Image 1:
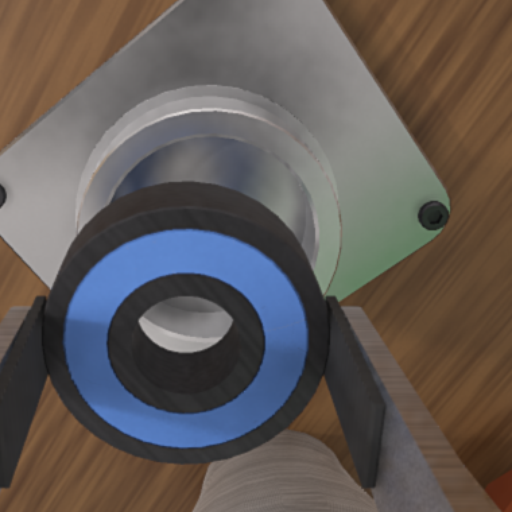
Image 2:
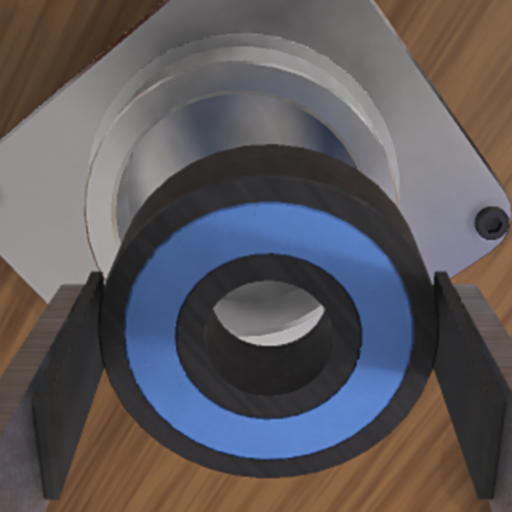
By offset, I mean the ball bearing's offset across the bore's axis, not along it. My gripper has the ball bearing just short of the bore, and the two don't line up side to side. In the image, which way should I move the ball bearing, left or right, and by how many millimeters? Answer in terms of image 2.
Left, 4.6 mm
